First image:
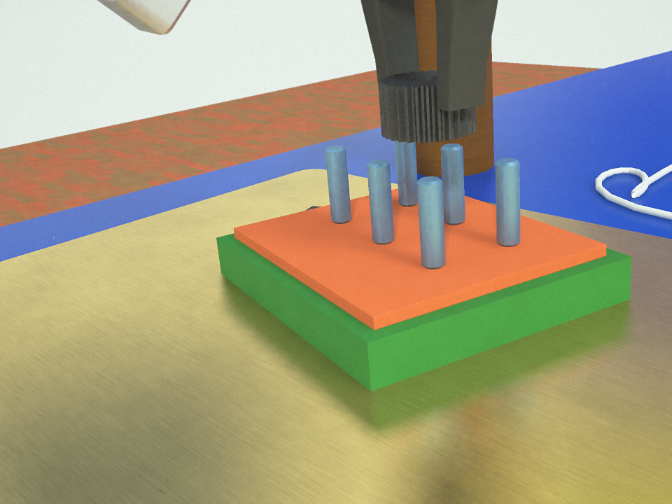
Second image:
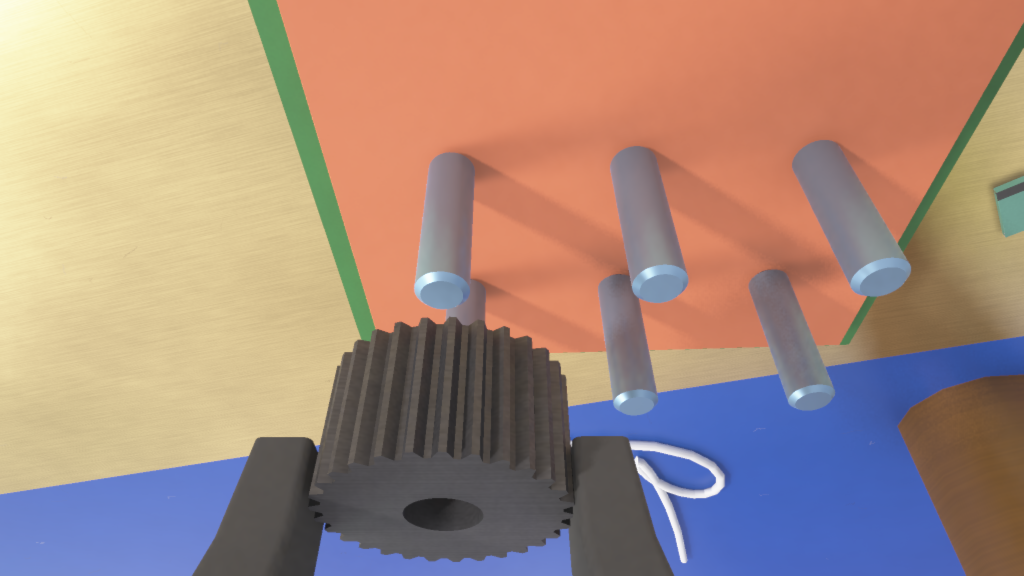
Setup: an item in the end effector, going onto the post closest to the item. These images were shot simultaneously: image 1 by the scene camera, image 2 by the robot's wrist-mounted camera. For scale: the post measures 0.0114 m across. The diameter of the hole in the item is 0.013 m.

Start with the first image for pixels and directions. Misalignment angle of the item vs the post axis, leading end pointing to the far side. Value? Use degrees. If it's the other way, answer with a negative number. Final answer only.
1
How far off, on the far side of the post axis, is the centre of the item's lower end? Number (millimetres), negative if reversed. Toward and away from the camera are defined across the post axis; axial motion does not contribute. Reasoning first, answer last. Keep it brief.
The first image: leading end at [428, 131], post at [429, 179]
The second image: leading end at [452, 389], post at [441, 295]
Let g be the gap along the axis, d the offset away from the first image's camera, and s the offset to the right in the first image
s ≈ 0.8 mm
In the first image it looks 21.2 mm out along the axis: 0.96 g + 0.27 d = 21.2
In the second image it looks 3.4 mm across the axis (right is positive): 0.91 d - 0.41 s = 3.4
Solving: g = 20.9 mm, d = 4.1 mm
Answer: 4.1
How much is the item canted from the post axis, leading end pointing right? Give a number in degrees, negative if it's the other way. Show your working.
Leading end at [428, 131]
20 mm back along its center line: [427, 86]
If it were straight, that would be at [426, 86]
The difference has a component of 0.3 px right
At about 2.29 px/mm, that's 0.3 / 2.29 = 0.1 mm
Its back end leans asin(0.1 / 20) = 0° that way
Answer: 0
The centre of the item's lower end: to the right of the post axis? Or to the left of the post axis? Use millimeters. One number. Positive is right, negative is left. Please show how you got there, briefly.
Leading end at [428, 131], post at [429, 179]
Gap along the axis ≈ 20.9 mm
Pushed straight on, it lands at [431, 176]
Its miss has a component of 1.8 px right
Scale that way ≈ 2.22 px/mm
Offset = 1.8 / 2.22 = 0.8 mm
Answer: 0.8
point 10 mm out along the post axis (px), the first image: [428, 157]
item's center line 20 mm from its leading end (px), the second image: [444, 492]
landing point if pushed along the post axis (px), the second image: [457, 304]
